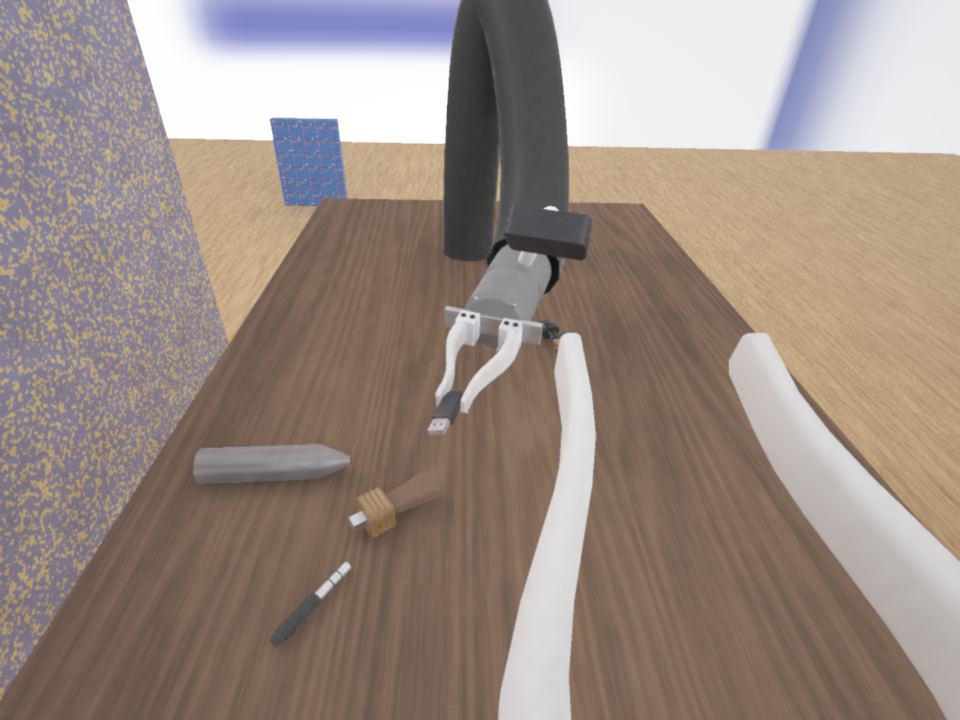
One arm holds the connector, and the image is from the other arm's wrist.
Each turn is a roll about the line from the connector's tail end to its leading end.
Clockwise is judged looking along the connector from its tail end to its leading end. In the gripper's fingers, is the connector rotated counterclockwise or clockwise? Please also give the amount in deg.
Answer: Clockwise, 19 degrees
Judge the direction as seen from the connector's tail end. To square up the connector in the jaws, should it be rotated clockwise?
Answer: No
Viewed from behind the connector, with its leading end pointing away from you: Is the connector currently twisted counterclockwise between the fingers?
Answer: No
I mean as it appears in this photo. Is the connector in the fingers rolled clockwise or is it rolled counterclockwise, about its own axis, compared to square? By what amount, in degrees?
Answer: Counterclockwise, 19 degrees
